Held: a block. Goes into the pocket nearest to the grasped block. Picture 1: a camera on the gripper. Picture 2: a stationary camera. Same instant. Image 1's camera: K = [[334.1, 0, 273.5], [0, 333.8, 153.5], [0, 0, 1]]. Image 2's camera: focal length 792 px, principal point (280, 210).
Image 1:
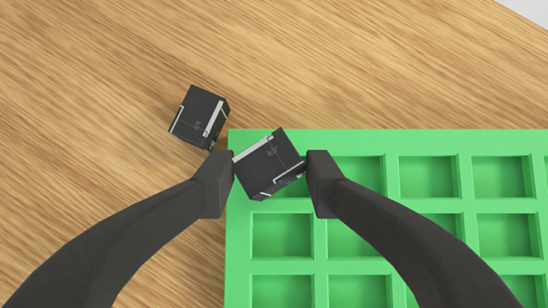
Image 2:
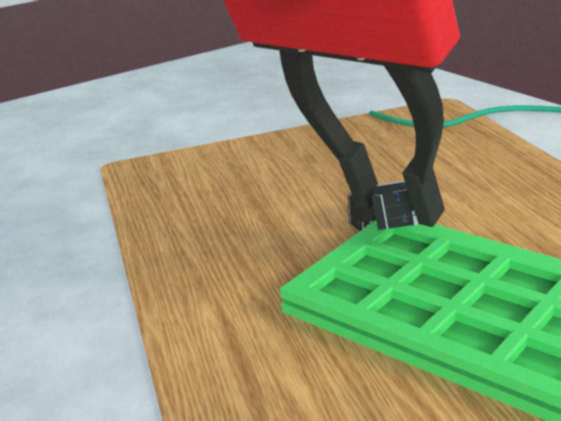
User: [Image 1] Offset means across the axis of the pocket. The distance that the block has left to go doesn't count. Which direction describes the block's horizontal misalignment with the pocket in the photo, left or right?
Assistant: Left

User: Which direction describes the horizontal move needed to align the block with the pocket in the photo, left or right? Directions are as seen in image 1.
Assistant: Right

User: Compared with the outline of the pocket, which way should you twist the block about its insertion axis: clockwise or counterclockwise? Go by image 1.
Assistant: Twist it clockwise.

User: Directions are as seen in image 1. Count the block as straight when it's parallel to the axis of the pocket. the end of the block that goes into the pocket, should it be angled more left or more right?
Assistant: left

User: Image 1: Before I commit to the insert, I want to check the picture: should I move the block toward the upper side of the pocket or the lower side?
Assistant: Move it toward the lower side in the picture.

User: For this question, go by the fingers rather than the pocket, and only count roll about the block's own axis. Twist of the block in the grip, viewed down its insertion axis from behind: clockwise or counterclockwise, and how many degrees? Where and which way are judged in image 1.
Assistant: Counterclockwise 31.1°

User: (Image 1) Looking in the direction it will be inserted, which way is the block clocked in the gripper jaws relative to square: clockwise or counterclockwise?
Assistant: Counterclockwise

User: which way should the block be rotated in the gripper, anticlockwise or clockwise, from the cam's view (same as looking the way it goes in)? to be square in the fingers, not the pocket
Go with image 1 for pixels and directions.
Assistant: clockwise
